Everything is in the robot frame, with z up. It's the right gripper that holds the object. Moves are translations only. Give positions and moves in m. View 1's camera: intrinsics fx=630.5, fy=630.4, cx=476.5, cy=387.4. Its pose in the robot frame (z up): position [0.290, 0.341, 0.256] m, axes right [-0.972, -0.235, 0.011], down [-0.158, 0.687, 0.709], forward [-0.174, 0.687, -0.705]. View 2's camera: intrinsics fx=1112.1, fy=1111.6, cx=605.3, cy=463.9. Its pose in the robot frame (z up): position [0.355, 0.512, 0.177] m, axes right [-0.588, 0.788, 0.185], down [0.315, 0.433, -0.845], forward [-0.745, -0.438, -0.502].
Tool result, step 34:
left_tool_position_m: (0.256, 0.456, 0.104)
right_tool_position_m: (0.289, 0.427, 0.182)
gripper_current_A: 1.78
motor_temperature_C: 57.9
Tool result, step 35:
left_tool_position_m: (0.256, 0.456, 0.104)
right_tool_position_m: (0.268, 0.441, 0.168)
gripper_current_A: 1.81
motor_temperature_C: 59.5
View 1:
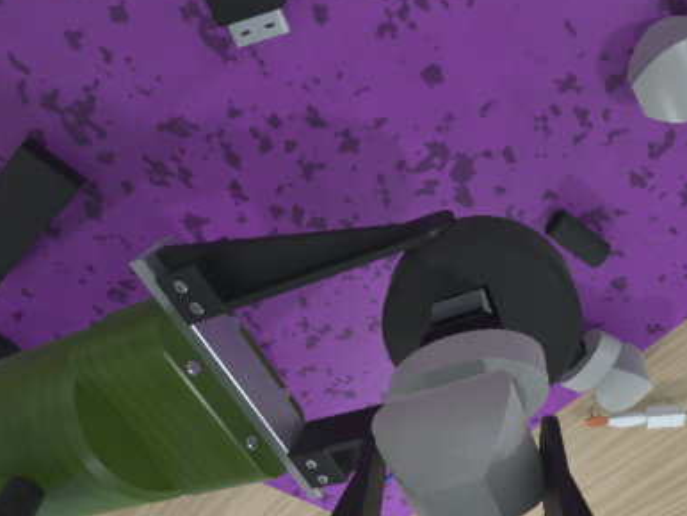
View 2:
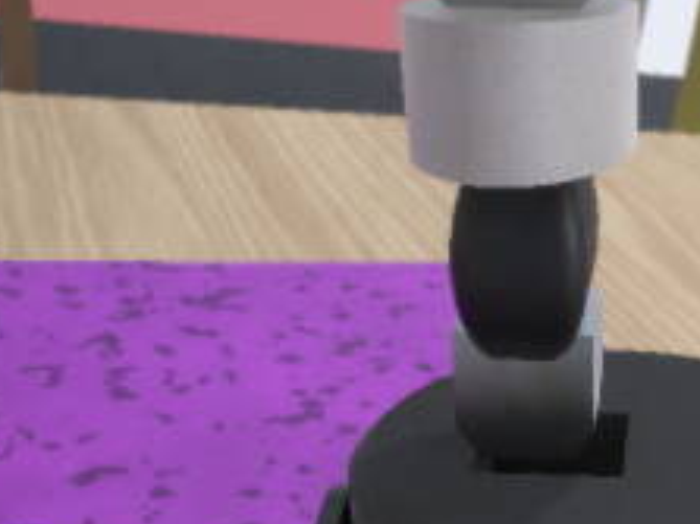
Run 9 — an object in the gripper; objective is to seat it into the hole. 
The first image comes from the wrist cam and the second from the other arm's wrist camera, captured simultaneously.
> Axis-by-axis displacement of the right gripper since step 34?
(-0.021, 0.014, -0.014)
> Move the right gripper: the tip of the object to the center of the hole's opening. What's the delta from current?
(-0.001, 0.002, 0.000)
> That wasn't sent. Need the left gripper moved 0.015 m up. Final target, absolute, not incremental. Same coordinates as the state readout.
(0.256, 0.456, 0.119)
